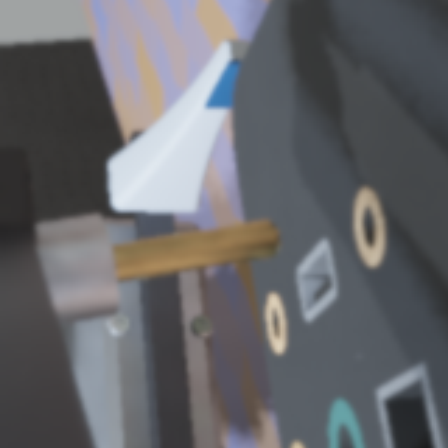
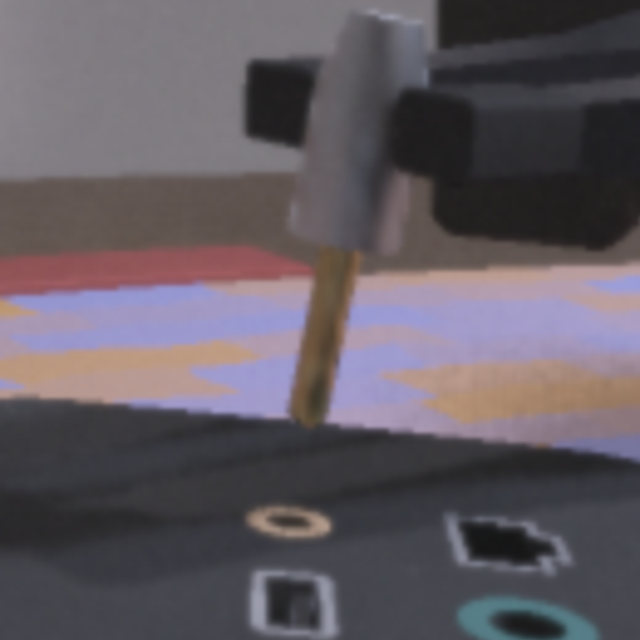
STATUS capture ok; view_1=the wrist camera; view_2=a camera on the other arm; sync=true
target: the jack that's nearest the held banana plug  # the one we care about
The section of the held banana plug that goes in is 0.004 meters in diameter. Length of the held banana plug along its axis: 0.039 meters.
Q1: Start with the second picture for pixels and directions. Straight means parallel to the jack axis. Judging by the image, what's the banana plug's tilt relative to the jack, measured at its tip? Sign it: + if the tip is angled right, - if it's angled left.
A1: -5°
